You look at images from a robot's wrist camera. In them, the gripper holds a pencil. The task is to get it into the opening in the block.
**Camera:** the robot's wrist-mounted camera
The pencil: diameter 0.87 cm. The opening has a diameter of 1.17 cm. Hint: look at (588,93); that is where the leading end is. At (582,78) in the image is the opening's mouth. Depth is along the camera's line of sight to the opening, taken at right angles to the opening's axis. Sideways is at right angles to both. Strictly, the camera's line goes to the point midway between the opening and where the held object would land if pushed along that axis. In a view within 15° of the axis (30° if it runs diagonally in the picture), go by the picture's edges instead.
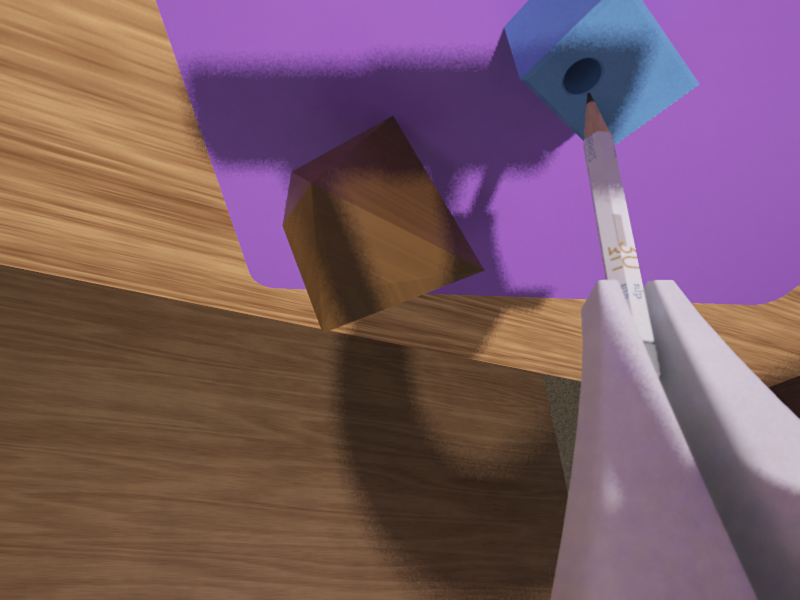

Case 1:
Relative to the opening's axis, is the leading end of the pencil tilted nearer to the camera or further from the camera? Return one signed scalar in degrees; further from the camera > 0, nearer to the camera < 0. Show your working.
Leading end at (588,93)
50 mm back along its center line: (614,234)
If it were straight, that would be at (639,204)
The difference has a component of 21.8 px further from the camera
At about 2.47 px/mm, that's 21.8 / 2.47 = 8.8 mm
Its rear end leans asin(8.8 / 50) = 10° that way, so its leading end points nearer to the camera
Answer: -10
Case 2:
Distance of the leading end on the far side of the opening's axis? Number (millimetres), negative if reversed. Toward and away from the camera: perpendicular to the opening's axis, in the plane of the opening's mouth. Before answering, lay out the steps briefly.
Leading end at (588,93), opening at (582,78)
Gap along the axis ≈ 8.4 mm
Pushed straight in, it lands at (582,79)
Its miss has a component of 0.8 px further from the camera
Scale that way ≈ 2.66 px/mm
Offset = 0.8 / 2.66 = 0.3 mm
Answer: 0.3
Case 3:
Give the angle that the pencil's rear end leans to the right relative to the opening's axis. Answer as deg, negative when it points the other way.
-9
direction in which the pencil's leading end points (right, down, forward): [0.02, -0.93, 0.35]
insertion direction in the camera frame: [0.00, -0.82, 0.57]
